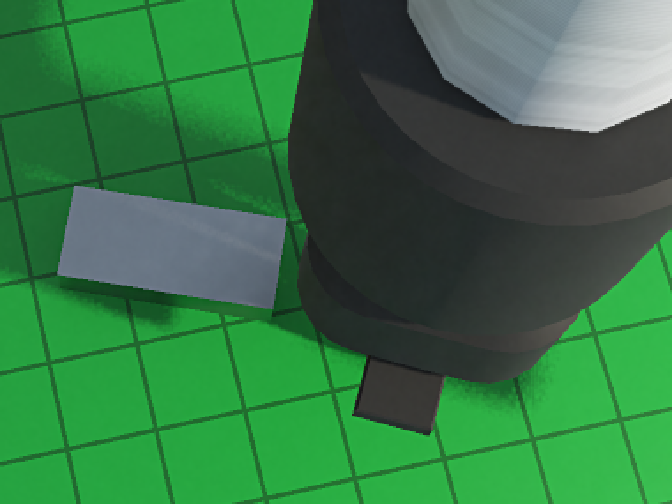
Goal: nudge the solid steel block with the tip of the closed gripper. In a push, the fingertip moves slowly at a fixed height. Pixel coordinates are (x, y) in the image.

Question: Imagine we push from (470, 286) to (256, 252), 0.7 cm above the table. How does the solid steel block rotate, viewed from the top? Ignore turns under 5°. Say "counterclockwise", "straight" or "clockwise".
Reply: straight
